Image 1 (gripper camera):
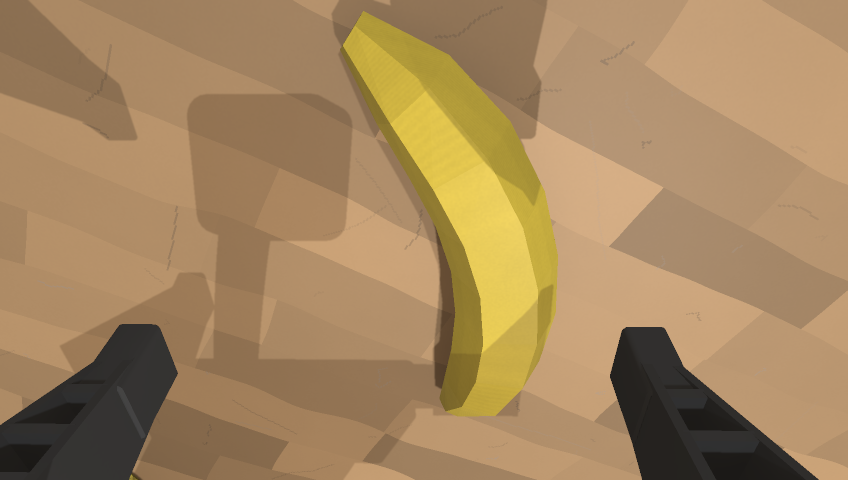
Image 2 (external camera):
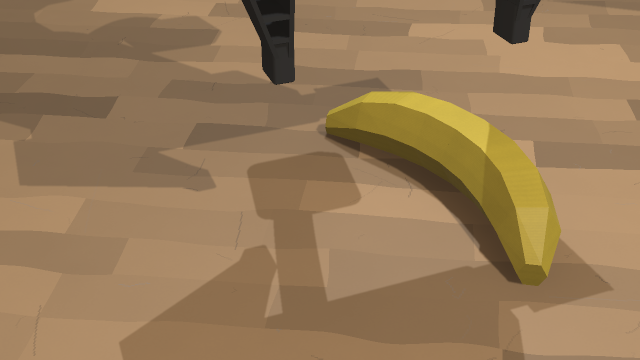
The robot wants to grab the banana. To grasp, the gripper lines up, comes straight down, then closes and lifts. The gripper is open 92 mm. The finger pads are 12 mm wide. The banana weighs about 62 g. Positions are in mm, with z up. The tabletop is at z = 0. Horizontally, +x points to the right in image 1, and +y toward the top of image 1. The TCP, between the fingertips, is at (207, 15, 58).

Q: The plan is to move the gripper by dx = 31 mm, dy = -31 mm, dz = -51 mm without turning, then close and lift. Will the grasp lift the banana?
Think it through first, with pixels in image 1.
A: Open fingertips: (359, 303) and (652, 304)
Their height above the table: 7 mm
Way in: clear.
The fingers overlap it by 19 mm from their tips.
Width at the pads: 30 mm
Once gripped, the pads press on it head-on.
Weight: about 62 g
Center of mass: (481, 264), 20 mm horizontally from the middle of where it's gripped
The pads can hold that.
Answer: Yes

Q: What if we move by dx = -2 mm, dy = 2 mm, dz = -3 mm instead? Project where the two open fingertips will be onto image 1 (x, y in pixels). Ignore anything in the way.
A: (165, 332) and (605, 334)

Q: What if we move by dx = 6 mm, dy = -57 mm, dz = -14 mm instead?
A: (263, 455) and (582, 459)

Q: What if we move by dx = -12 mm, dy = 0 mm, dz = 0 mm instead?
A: (115, 348) and (557, 351)

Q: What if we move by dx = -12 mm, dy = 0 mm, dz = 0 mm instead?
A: (113, 348) and (555, 351)

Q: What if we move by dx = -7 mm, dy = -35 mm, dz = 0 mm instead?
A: (177, 449) and (554, 454)

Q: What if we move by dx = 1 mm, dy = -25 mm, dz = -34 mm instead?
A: (247, 324) and (569, 326)

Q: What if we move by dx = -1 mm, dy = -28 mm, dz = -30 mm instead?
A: (235, 341) and (560, 343)

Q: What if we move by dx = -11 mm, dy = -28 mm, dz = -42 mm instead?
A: (215, 312) and (519, 313)
